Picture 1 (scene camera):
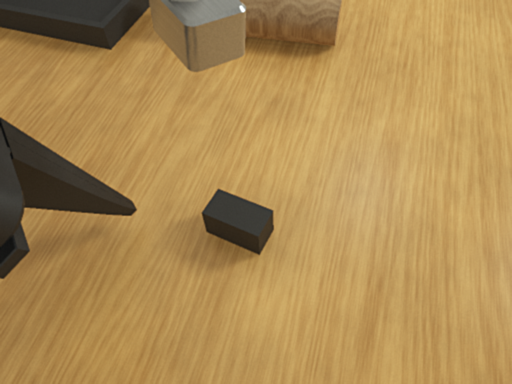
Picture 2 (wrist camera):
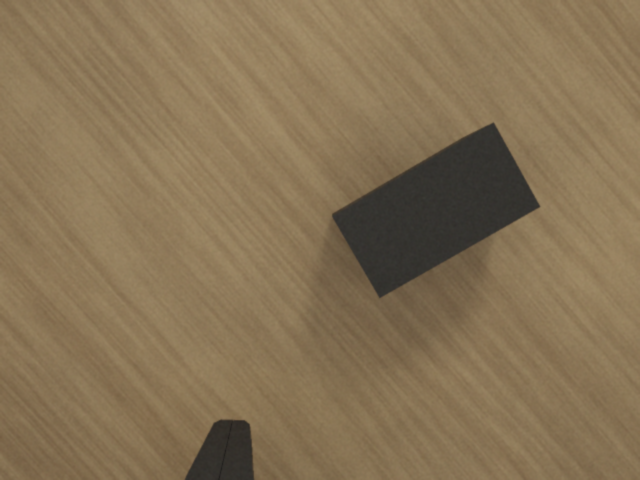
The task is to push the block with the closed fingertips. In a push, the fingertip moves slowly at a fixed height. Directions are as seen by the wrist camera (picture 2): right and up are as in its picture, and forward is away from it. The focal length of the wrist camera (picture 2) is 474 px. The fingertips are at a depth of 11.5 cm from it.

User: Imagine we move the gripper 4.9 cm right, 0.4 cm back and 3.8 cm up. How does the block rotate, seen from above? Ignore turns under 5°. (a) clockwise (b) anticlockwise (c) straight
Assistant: c

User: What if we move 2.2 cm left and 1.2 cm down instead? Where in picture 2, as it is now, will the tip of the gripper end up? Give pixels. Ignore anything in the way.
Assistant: [142, 475]

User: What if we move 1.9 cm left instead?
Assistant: [154, 425]

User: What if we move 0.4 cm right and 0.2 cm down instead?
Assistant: [250, 433]

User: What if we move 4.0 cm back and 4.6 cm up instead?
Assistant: [188, 233]
